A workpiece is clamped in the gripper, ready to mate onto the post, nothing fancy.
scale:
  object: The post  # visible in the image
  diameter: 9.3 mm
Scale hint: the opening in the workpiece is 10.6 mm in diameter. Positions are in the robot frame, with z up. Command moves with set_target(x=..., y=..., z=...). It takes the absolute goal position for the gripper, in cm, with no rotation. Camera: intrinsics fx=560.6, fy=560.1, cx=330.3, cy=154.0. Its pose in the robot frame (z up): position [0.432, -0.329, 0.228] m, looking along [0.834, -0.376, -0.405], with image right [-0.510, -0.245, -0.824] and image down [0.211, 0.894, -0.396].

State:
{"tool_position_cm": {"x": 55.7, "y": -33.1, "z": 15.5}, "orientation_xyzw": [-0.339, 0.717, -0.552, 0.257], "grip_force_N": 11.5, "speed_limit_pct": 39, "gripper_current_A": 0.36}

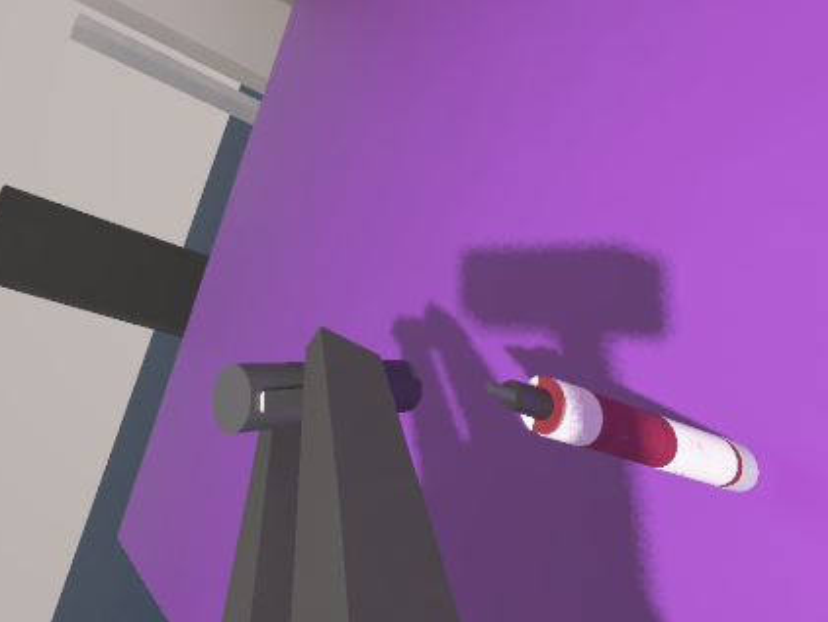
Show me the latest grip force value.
11.5 N
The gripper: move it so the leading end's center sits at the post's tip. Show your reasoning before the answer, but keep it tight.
Now at {"x": 55.7, "y": -33.1, "z": 15.5}
Move by {"x": -0.5, "y": -0.6, "z": -2.6}
x: 55.7 - 0.5 = 55.2
y: -33.1 - 0.6 = -33.7
z: 15.5 - 2.6 = 12.9
Answer: set_target(x=55.2, y=-33.7, z=12.9)
